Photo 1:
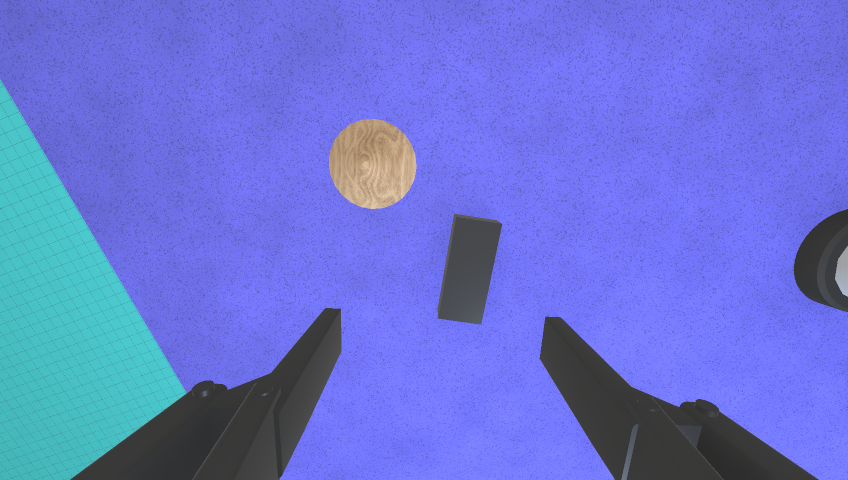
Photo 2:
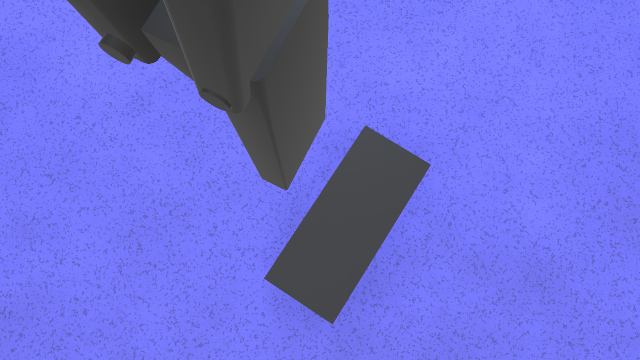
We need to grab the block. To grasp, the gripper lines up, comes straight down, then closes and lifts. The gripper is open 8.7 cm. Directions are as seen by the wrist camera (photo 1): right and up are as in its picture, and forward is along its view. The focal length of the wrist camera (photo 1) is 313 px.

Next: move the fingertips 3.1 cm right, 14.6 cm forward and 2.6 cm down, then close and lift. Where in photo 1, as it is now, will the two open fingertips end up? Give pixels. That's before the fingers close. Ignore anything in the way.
(418, 312) and (515, 315)

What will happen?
It's held firmly, and lifts cleanly.

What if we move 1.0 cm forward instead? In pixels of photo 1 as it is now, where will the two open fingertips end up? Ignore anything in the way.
(346, 324) and (534, 331)

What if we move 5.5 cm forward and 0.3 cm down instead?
(365, 308) and (508, 314)
